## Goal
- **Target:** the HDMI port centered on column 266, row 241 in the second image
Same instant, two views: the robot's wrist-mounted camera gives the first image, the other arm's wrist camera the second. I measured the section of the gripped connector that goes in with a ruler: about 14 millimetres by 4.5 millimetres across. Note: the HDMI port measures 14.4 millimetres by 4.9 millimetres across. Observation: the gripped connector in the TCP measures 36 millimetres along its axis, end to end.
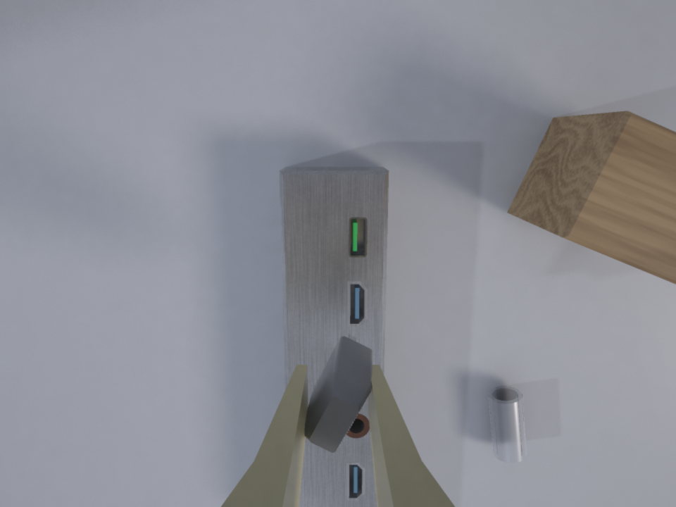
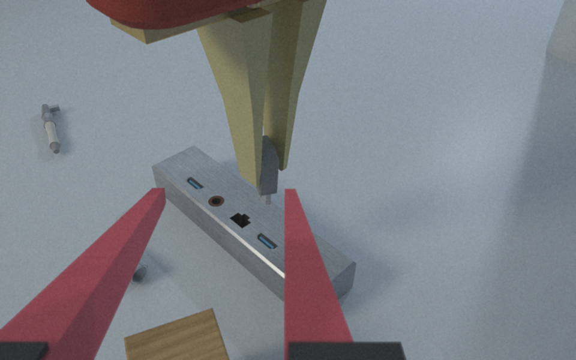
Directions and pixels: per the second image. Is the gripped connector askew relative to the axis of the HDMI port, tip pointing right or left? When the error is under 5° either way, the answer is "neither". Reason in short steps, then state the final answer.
Tip at (263, 197)
30 mm back along its center line: (264, 151)
If it were straight, that would be at (261, 153)
The difference has a component of 3.2 px right
At about 1.98 px/mm, that's 3.2 / 1.98 = 1.6 mm
Its back end leans asin(1.6 / 30) = 3° that way, so its tip points left
Final answer: neither

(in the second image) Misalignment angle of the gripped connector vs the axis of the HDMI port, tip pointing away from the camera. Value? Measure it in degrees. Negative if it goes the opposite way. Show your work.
If it were straight, the gripped connector would be seen about 47° from end-on
It's seen about 51° from end-on
Its back end leans 51 - 47 = 4° farther from the camera, so its tip points closer to the camera
Final answer: -4

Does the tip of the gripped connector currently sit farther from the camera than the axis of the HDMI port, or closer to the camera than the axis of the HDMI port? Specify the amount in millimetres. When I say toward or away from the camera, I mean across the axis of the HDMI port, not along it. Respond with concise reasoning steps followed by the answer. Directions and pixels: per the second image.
The second image: tip at (263, 197), HDMI port at (266, 241)
The first image: tip at (344, 356), HDMI port at (357, 304)
Let g be the gap along the axis, d the offset away from the second image's camera, and s the offset to the right in the second image
s ≈ -1.1 mm
In the second image it looks 24.0 mm out along the axis: 0.66 g + 0.75 d = 24.0
In the first image it looks -5.5 mm across the axis (right is positive): -0.74 d - 0.67 s = -5.5
Solving: g = 26.8 mm, d = 8.4 mm
Final answer: farther, 8.4 mm

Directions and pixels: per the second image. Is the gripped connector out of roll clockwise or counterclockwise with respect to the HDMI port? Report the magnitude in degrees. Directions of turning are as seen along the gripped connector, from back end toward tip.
clockwise, 26°
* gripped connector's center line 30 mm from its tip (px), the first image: (335, 411)
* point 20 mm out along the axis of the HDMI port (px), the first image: (359, 325)
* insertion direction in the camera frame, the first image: [0.00, -0.23, 0.97]
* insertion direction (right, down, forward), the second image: [-0.01, 0.77, 0.64]
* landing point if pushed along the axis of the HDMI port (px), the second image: (264, 230)
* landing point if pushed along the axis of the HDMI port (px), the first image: (343, 323)

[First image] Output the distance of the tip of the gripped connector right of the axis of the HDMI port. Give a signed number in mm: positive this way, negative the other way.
-5.2

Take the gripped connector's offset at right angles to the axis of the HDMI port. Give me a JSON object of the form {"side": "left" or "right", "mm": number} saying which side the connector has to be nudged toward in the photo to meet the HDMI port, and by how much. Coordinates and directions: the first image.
{"side": "right", "mm": 5.2}
